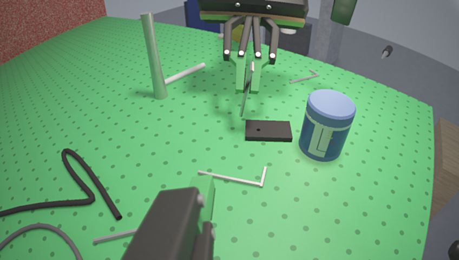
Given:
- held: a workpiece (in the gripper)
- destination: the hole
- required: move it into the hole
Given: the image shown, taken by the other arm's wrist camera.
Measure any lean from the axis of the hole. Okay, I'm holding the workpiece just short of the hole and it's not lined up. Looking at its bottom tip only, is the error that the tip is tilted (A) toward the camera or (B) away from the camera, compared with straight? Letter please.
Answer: A
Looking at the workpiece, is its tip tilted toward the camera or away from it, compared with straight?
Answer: toward
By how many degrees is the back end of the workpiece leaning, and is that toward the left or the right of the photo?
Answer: 10°, toward the right.
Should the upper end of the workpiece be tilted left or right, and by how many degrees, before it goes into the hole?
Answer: Left, 10 degrees
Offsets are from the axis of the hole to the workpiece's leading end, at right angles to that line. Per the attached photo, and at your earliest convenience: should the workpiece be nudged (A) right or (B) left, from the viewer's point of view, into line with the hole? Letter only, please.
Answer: A
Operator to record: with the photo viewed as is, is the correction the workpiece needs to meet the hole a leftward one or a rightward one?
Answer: Rightward
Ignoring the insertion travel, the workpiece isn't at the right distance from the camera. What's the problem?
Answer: It's too far from the camera.
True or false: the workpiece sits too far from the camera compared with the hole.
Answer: True
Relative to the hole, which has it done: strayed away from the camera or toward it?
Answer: away
